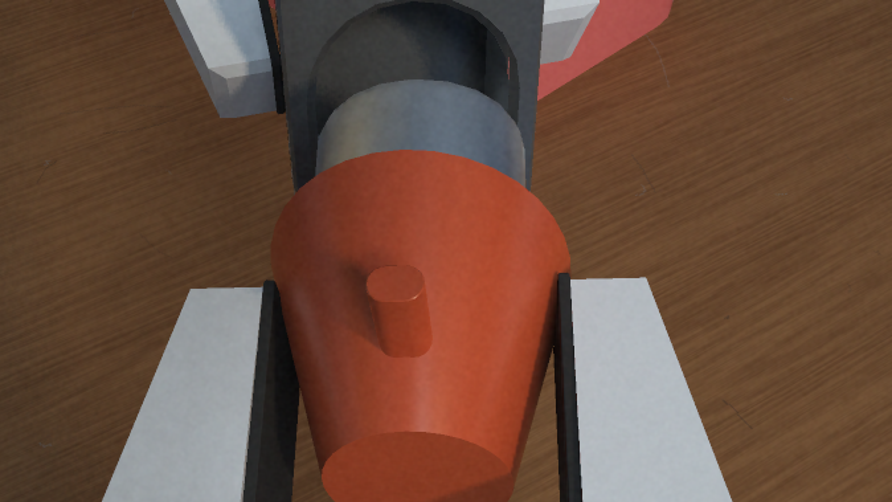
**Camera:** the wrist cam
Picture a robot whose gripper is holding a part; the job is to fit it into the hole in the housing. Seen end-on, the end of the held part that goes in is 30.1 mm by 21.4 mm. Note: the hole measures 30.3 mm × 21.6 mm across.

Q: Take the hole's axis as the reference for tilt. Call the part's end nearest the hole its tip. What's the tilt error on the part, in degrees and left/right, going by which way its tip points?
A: 13° right
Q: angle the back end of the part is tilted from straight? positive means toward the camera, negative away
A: -18°
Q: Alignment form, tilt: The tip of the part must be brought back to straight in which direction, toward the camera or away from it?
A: The tip must be brought back 18° away from the camera.
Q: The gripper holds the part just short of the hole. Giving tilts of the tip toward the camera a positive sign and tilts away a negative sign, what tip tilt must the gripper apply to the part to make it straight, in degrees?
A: -18°
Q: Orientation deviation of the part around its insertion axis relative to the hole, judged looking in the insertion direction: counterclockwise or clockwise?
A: counterclockwise
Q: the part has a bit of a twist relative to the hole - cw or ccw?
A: ccw
